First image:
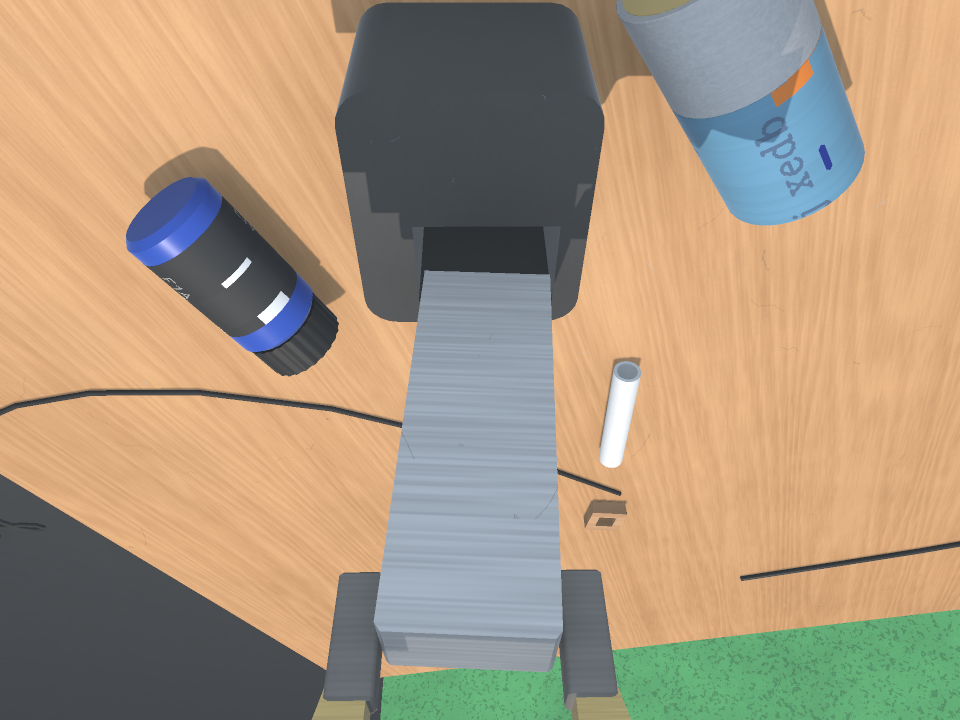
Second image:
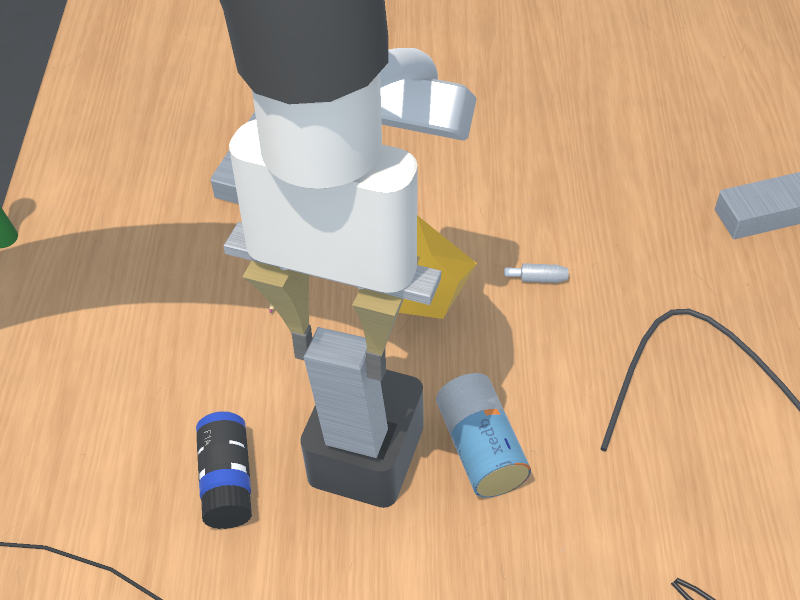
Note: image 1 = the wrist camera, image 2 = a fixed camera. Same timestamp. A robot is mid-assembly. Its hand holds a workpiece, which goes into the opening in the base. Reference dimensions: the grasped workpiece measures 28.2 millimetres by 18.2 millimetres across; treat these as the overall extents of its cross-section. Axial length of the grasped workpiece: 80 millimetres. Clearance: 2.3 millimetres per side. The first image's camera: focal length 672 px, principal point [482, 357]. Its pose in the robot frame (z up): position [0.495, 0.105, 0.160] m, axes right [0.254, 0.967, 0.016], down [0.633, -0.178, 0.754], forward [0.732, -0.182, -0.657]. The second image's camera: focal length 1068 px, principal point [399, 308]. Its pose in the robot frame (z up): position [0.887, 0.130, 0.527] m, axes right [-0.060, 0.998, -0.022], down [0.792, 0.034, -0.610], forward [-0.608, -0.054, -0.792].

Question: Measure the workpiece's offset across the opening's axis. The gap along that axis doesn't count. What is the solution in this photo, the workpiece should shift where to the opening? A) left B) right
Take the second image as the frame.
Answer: B
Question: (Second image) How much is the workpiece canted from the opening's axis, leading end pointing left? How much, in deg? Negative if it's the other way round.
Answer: -3
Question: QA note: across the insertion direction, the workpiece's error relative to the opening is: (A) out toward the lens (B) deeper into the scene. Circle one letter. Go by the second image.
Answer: A
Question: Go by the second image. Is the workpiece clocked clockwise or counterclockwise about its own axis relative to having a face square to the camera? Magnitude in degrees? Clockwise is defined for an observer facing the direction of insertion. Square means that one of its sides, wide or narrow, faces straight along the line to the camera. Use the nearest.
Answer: clockwise, 30°
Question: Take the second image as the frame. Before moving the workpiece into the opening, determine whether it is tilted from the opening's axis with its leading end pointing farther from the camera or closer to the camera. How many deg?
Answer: closer, 1°
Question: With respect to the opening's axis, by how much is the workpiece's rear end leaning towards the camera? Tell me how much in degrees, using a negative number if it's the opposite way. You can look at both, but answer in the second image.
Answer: -1
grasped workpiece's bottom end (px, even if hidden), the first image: [486, 298]
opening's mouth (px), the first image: [486, 265]
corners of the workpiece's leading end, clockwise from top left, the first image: [429, 271], [545, 274], [540, 324], [433, 321]
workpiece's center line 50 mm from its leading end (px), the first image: [477, 485]
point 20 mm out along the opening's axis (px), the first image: [487, 327]
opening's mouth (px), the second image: [361, 433]
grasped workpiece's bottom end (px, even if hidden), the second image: [357, 437]
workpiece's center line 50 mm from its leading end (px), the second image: [345, 383]
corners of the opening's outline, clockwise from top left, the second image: [339, 407], [397, 423], [383, 459], [324, 443]
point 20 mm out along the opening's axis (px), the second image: [359, 413]
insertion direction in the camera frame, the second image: [0.02, 0.61, 0.79]
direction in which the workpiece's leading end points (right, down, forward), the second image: [0.08, 0.62, 0.78]
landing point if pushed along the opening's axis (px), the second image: [357, 442]
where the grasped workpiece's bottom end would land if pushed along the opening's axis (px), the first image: [486, 284]
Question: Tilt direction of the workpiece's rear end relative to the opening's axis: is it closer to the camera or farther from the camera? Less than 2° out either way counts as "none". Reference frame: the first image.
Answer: none
